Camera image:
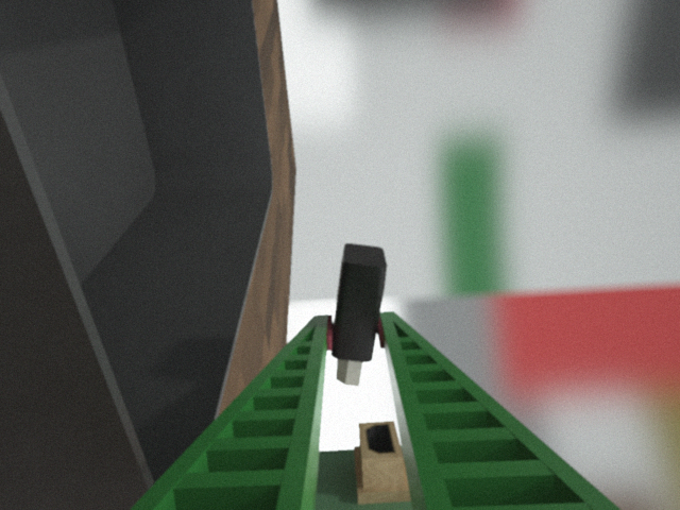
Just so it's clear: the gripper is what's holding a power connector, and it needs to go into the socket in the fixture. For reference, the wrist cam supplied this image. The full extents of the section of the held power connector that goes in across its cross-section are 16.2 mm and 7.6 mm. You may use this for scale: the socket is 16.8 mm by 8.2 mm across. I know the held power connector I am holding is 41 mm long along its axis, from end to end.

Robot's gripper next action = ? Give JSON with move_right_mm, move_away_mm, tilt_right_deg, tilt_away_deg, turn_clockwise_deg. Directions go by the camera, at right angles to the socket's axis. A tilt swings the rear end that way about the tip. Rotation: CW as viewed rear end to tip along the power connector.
{"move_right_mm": 9.7, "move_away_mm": 3.5, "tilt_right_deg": -10, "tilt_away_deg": 8, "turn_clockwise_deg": -2}
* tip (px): (347, 371)
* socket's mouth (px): (379, 438)
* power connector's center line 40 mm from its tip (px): (364, 258)
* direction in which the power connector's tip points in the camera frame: [-0.12, 0.94, 0.32]
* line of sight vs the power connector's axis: 57.6 degrees
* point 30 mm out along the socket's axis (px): (375, 357)
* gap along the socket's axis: 27.1 mm
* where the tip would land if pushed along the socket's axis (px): (351, 445)
